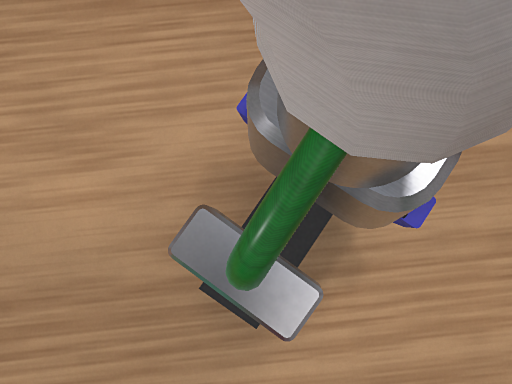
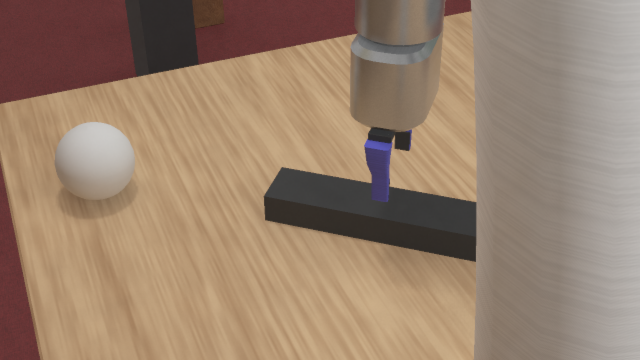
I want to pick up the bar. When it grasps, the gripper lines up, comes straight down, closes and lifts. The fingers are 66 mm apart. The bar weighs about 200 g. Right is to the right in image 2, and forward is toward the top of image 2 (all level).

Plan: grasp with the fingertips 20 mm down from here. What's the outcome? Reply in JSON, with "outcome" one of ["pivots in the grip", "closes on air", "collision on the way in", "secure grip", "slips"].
{"outcome": "closes on air"}
